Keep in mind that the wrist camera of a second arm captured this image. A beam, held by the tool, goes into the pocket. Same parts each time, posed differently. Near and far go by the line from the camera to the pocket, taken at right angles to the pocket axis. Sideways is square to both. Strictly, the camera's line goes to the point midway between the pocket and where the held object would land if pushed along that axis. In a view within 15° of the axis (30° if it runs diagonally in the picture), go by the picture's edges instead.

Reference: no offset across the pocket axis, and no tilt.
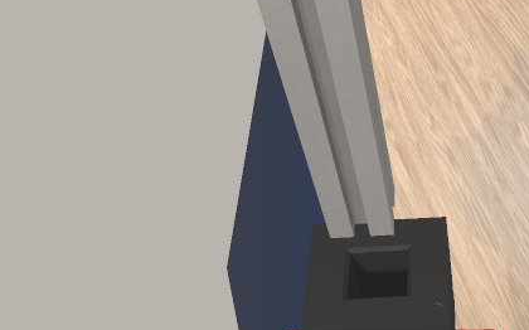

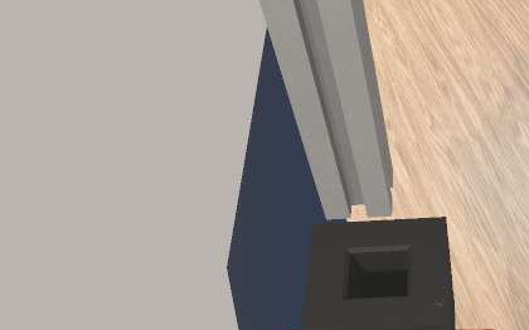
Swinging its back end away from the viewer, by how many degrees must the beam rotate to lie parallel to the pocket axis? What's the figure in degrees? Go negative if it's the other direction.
0.0
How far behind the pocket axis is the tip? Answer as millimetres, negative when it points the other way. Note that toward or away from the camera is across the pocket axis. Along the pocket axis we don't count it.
0
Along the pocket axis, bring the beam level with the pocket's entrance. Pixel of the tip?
(379, 272)

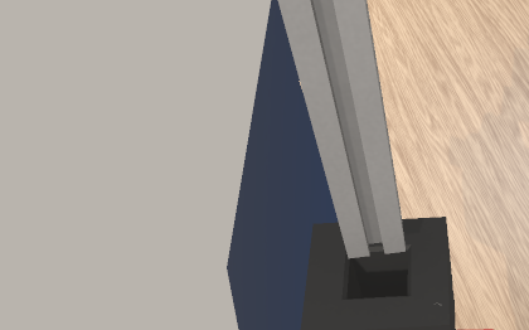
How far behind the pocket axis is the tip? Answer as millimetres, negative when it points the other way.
4
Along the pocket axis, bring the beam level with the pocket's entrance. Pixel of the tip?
(379, 252)

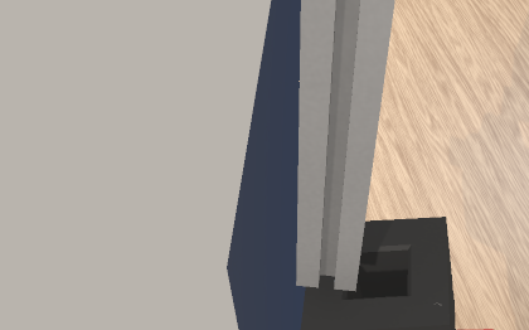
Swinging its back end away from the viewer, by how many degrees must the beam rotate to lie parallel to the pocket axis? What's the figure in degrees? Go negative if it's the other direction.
5.1
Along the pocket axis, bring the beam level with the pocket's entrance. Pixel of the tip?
(331, 275)

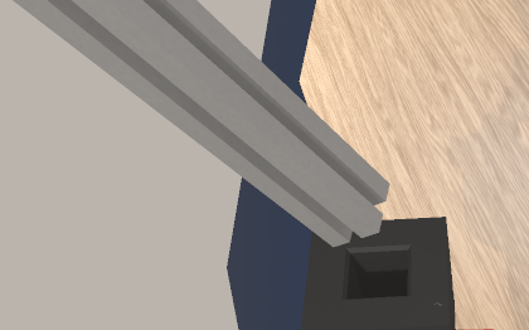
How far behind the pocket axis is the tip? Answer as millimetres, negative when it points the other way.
2
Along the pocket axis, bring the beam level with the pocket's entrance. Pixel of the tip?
(373, 265)

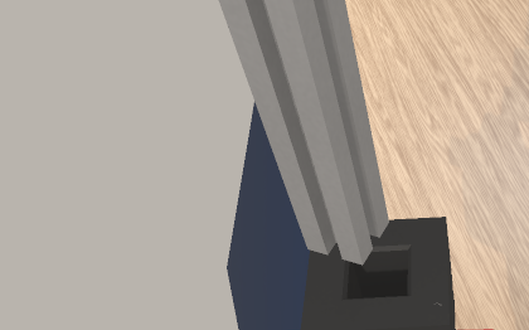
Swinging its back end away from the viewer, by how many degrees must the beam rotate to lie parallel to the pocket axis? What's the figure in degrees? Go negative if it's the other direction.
0.0
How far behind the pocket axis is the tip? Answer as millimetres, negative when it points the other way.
-1
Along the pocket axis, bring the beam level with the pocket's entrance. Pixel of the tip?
(360, 277)

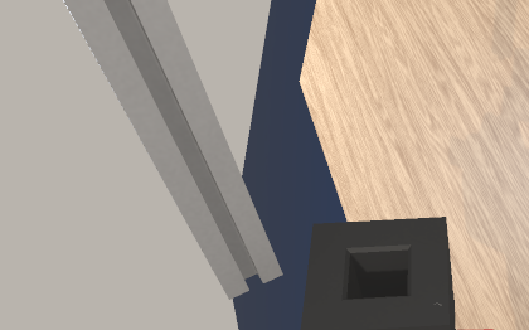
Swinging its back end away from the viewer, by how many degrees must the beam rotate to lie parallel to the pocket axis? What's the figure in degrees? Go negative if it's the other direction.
0.0
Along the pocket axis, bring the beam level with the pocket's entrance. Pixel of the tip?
(248, 275)
